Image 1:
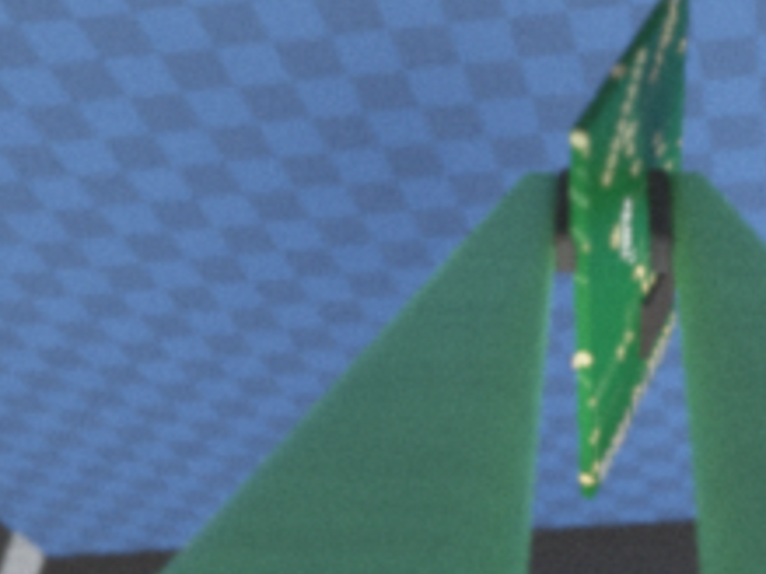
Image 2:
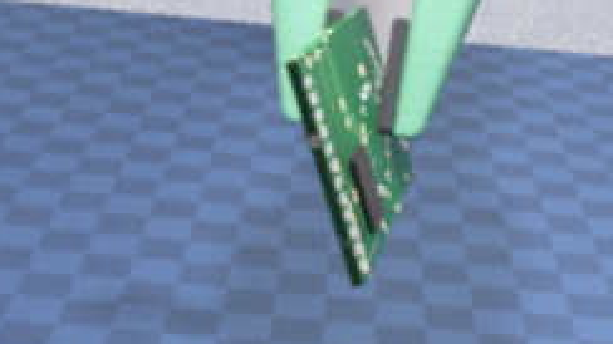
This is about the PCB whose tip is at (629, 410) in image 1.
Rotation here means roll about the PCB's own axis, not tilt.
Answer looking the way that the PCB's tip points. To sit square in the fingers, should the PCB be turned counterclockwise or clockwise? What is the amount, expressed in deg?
Counterclockwise, 22.9°

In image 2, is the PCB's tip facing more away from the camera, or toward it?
Toward
